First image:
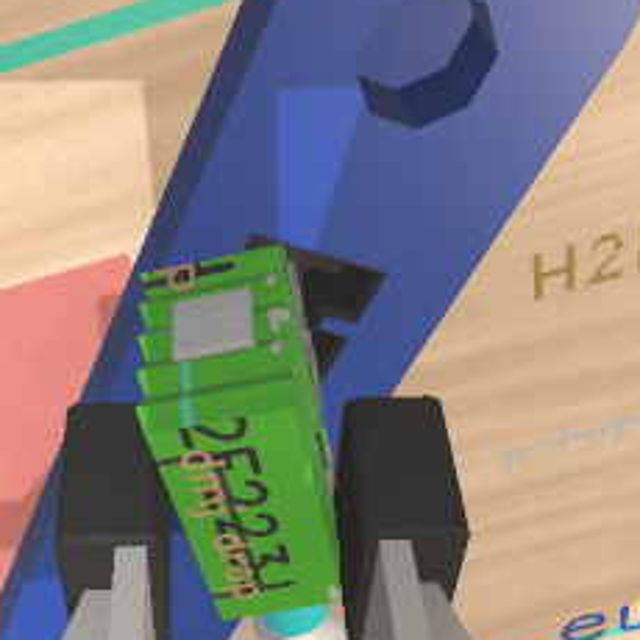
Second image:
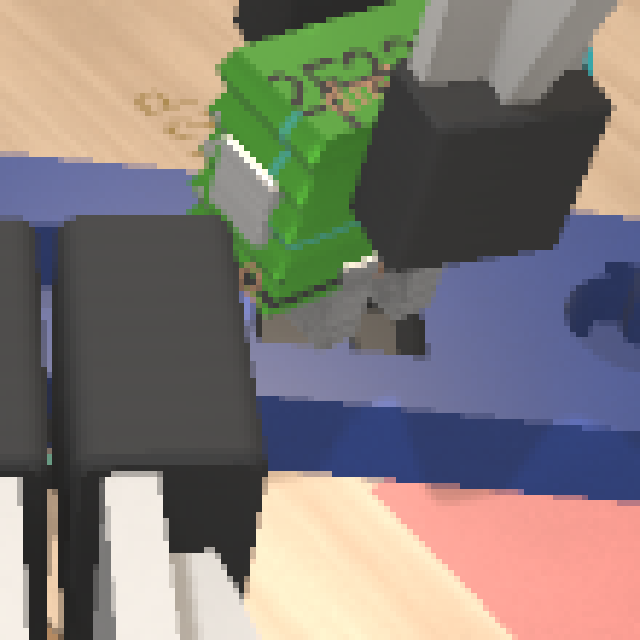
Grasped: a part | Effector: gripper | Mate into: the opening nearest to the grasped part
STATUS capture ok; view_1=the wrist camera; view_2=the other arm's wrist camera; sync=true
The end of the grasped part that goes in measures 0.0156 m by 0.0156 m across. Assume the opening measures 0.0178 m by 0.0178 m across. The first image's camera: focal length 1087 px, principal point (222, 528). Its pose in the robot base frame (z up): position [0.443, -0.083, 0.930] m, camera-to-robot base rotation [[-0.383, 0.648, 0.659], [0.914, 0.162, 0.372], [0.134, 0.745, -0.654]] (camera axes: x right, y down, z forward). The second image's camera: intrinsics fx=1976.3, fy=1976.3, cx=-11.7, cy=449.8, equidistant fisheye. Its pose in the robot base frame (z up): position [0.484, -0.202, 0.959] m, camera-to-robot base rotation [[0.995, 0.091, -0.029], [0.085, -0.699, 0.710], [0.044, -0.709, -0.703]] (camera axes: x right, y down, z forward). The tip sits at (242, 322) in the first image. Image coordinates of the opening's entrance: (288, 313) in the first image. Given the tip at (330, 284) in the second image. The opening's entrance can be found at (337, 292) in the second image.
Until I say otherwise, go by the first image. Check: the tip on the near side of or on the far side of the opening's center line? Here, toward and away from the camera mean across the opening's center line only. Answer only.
near side

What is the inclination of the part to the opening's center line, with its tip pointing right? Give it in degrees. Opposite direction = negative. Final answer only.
6.5

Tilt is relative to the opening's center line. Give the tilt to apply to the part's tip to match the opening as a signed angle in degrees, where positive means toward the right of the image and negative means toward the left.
-6.5°

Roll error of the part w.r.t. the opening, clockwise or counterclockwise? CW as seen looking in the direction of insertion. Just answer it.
counterclockwise

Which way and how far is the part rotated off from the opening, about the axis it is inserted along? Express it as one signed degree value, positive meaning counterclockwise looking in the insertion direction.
+36.3°

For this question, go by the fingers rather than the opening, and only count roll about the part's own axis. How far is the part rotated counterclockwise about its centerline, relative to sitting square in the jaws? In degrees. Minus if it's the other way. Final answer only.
13.1

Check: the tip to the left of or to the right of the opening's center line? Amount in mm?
5.9 mm left

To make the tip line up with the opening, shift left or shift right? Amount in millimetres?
5.9 mm right

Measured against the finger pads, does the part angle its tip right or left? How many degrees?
0.0°
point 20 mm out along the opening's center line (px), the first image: (317, 416)
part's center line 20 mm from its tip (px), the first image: (249, 439)
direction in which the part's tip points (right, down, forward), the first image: [-0.03, -0.77, 0.64]
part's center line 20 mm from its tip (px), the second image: (375, 147)
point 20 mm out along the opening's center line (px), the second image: (366, 152)
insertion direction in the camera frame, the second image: [-0.04, 0.71, 0.70]
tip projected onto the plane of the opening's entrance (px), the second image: (318, 343)
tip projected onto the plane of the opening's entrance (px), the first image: (232, 280)
